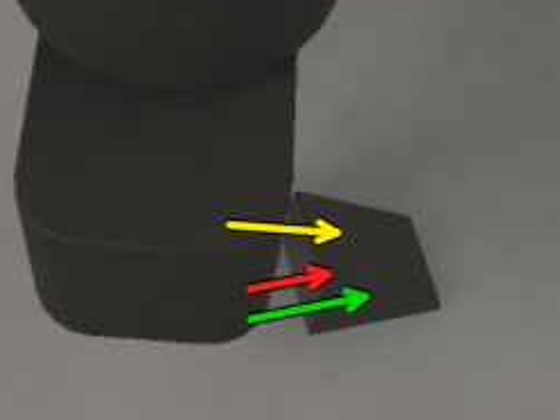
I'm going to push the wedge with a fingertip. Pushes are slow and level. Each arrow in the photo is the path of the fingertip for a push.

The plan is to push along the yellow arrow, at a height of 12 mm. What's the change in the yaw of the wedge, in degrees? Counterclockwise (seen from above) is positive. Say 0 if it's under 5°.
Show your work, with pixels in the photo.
The push goes from (229, 224) to (336, 232).
In the photo, it goes mostly right.
The center of mass is at (347, 263).
The push's line passes above the center of mass.
Pushing right, above the center of mass, turns it clockwise.
Answer: -24
